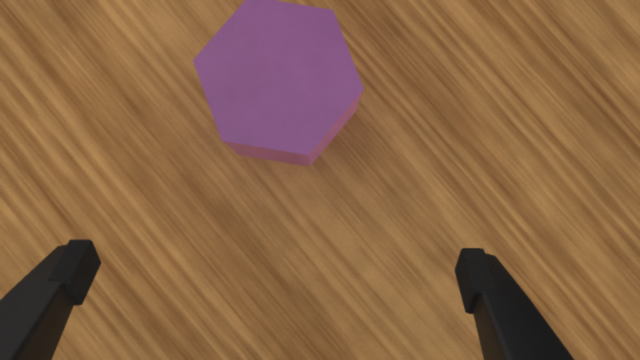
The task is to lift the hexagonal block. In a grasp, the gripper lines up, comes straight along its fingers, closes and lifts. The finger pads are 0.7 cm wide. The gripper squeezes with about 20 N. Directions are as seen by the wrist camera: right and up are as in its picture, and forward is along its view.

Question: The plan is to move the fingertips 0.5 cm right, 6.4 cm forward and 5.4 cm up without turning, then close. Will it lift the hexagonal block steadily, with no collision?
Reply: Yes.

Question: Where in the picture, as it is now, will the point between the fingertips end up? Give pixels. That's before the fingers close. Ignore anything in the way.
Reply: (303, 94)

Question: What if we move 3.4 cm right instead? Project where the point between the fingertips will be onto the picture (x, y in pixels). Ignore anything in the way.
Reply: (404, 255)

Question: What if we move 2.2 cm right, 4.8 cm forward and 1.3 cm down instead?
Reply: (348, 269)
